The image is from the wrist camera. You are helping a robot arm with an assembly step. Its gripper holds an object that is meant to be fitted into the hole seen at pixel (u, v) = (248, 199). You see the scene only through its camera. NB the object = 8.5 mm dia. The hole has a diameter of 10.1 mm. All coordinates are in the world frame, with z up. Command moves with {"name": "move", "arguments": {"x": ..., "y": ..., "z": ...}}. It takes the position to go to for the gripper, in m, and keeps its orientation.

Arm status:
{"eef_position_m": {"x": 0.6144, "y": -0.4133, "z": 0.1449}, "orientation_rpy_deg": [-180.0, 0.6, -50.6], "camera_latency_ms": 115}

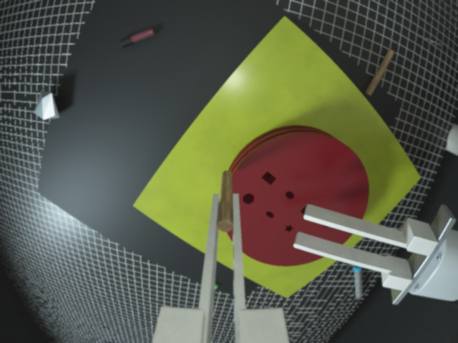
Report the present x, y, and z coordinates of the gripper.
{"x": 0.6144, "y": -0.4133, "z": 0.1449}
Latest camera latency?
115 ms
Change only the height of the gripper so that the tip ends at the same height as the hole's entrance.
{"name": "move", "arguments": {"x": 0.6144, "y": -0.4133, "z": 0.1377}}
